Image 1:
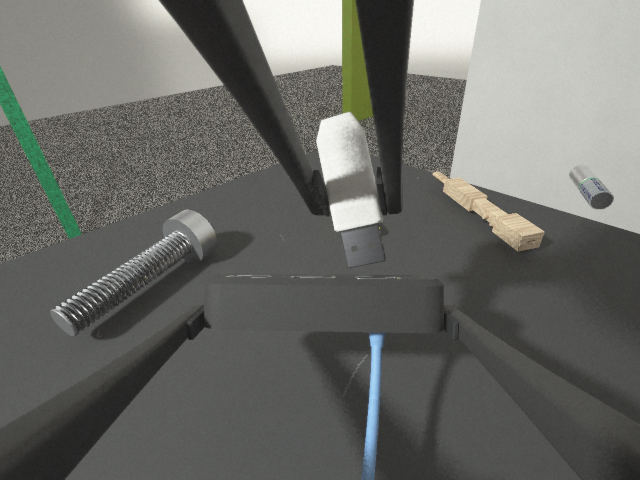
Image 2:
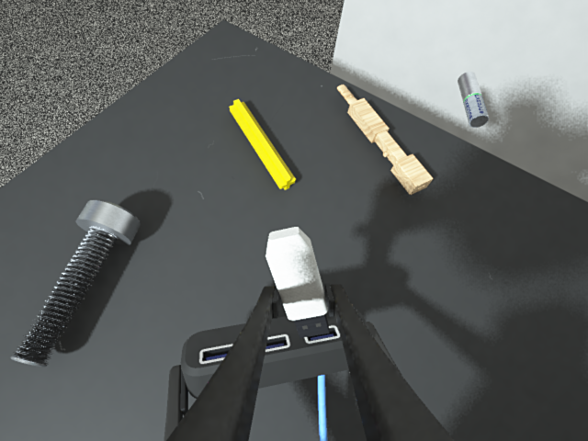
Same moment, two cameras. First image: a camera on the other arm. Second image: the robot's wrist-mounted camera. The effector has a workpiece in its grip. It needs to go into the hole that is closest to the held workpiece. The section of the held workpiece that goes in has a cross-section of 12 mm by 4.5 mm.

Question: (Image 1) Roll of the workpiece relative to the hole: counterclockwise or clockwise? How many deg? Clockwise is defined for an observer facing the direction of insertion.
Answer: Clockwise, 12°

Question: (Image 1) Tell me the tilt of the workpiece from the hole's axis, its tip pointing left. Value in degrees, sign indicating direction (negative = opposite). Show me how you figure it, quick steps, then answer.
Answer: Tip at (367, 264)
30 mm back along its center line: (348, 172)
If it were straight, that would be at (367, 170)
The difference has a component of 19.6 px left
At about 3.15 px/mm, that's 19.6 / 3.15 = 6.2 mm
Its back end leans asin(6.2 / 30) = 12° that way, so its tip points right
=> -12

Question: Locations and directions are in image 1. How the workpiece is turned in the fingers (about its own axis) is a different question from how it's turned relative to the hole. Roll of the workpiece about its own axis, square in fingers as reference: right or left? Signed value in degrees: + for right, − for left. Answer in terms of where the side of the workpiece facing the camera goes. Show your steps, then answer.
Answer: Across its tip, its midline runs from (348, 267) to (385, 260)
Square in the fingers, that would run from (348, 267) to (385, 260)
So it's rolled about 0°
=> 0

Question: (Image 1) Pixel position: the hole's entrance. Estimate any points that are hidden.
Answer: (377, 277)

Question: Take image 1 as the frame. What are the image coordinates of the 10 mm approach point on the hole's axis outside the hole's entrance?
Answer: (377, 246)

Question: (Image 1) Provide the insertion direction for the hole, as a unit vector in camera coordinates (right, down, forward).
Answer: [-0.01, 1.00, -0.01]

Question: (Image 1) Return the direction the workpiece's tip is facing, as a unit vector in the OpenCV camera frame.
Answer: [0.20, 0.98, -0.03]

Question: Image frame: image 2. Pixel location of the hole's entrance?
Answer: (321, 334)

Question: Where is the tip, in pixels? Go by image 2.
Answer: (314, 331)

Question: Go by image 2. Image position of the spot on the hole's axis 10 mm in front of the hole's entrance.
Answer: (321, 316)

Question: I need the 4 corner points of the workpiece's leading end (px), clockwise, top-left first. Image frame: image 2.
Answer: (299, 329), (328, 324), (329, 333), (299, 338)

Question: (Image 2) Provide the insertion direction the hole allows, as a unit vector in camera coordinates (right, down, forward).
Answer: [0.03, 0.87, 0.49]

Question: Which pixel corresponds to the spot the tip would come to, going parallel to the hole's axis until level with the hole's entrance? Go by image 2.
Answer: (314, 339)

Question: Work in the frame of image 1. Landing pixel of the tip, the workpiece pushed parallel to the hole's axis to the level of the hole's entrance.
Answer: (367, 278)

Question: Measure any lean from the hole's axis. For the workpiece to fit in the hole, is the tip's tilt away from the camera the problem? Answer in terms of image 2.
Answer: Yes

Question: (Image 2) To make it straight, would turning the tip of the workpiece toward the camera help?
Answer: Yes
